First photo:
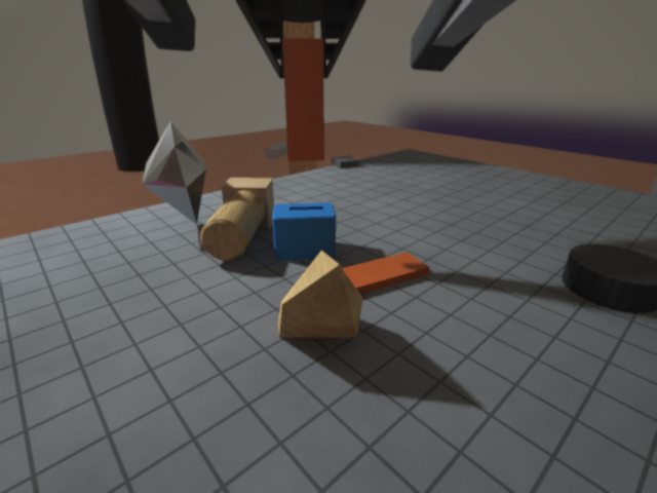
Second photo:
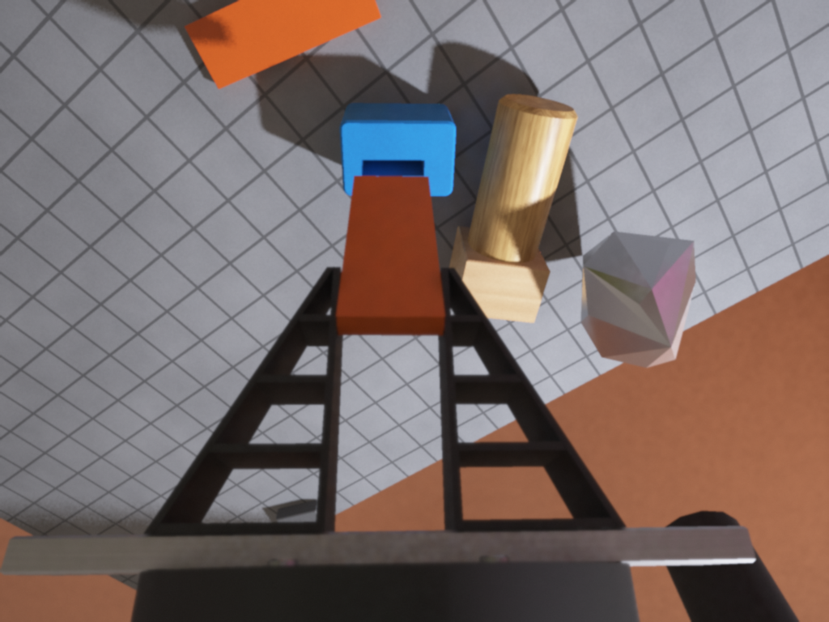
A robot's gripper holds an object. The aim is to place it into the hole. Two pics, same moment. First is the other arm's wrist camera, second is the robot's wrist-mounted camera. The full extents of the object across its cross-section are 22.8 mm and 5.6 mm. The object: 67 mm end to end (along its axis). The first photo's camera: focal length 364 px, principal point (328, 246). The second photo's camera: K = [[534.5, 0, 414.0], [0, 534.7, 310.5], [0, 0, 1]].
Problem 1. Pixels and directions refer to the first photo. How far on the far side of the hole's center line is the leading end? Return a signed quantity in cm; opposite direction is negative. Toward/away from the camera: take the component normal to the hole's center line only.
-0.54
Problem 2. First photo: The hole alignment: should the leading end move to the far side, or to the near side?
far side
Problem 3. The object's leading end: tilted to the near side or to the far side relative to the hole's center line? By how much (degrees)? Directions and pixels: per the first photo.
near side, 7°
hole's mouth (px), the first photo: (306, 208)
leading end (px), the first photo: (306, 160)
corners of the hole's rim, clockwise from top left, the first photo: (289, 207), (323, 206), (323, 209), (289, 210)
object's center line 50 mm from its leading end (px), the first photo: (303, 72)
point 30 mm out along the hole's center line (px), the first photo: (305, 164)
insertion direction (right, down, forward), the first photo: [0.00, 0.90, 0.44]
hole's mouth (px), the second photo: (392, 168)
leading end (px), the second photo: (391, 184)
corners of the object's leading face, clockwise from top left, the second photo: (354, 175), (428, 176), (427, 193), (354, 192)
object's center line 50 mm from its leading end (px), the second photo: (391, 279)
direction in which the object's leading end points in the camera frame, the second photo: [-0.03, -0.63, 0.77]
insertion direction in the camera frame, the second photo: [-0.04, -0.53, 0.85]
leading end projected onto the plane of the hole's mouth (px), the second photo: (391, 153)
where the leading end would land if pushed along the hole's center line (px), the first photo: (307, 211)
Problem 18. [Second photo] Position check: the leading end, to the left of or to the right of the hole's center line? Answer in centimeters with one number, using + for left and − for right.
0.05
